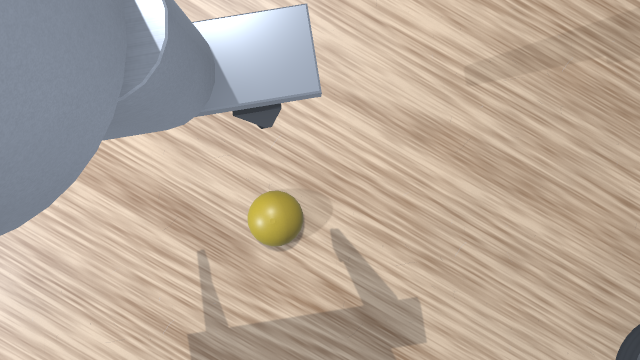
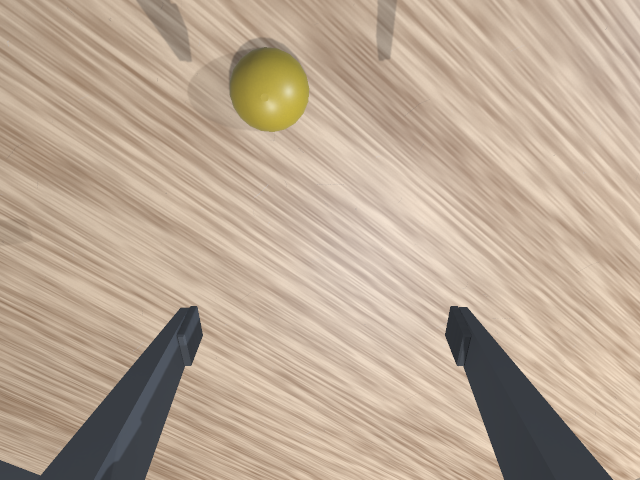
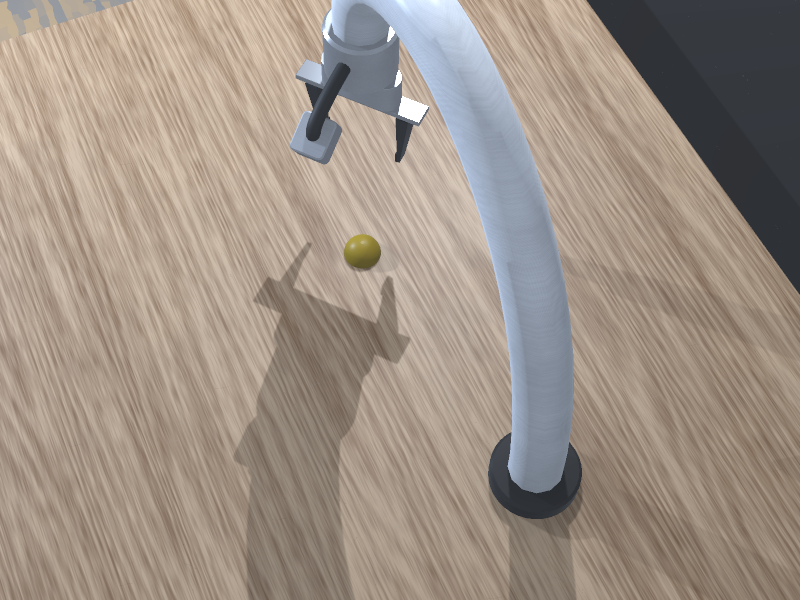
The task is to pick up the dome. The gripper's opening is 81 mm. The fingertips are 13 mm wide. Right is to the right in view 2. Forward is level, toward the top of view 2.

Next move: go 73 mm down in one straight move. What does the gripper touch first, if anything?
Nothing
